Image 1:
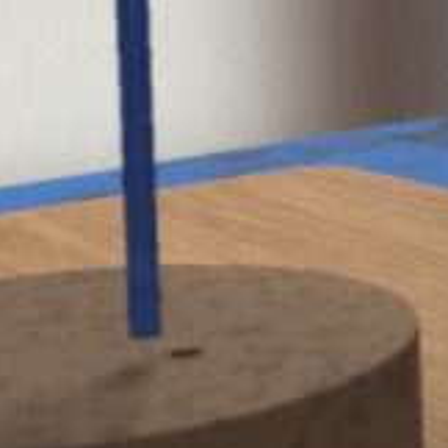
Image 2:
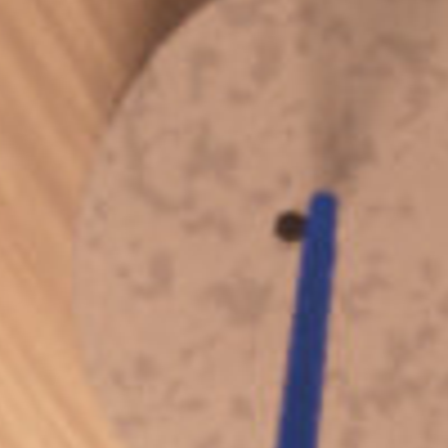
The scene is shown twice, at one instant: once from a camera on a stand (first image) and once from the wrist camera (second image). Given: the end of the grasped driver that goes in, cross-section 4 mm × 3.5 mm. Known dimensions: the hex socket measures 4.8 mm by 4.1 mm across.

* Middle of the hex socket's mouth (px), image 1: x=186, y=353
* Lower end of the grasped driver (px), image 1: x=145, y=337
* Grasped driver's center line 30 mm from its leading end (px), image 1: x=135, y=78
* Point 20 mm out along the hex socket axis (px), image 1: x=171, y=189
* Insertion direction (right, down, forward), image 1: [0.10, 0.93, 0.35]
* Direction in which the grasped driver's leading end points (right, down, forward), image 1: [0.05, 0.97, 0.26]
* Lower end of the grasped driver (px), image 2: x=323, y=203
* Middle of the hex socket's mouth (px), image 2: x=291, y=226
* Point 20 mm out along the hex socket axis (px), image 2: x=285, y=294
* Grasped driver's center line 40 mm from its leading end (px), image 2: x=302, y=390
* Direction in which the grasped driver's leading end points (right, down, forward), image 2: [0.03, -0.42, 0.91]
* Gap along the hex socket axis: 3.4 mm
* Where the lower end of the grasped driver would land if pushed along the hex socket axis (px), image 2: x=324, y=193
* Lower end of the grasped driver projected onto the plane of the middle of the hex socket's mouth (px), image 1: x=147, y=364
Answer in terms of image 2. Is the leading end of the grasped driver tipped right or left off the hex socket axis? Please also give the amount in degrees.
Right, 1.7°
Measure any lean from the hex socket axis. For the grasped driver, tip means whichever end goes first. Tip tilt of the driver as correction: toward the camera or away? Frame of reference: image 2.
As correction, the tip should be tilted 6.2° away from the camera.
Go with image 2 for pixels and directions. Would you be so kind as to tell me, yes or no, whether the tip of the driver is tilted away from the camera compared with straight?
No
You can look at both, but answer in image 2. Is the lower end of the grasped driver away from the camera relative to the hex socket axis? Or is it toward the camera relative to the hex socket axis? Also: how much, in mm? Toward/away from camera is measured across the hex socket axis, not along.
Toward, 4.7 mm
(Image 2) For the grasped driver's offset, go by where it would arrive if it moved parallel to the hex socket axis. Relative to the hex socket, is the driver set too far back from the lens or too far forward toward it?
Too far forward toward the lens, 4.7 mm.
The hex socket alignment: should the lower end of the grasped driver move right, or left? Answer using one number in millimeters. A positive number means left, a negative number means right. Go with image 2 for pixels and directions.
3.7
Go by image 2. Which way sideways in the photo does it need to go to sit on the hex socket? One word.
left
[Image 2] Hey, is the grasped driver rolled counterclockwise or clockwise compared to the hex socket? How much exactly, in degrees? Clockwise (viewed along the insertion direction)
Hard to tell from this view: somewhere between 23.0° clockwise and 11.0° counterclockwise. A closer look or another angle would help.
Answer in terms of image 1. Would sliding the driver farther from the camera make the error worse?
No
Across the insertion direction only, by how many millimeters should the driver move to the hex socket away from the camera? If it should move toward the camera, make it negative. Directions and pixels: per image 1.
+3.6 mm
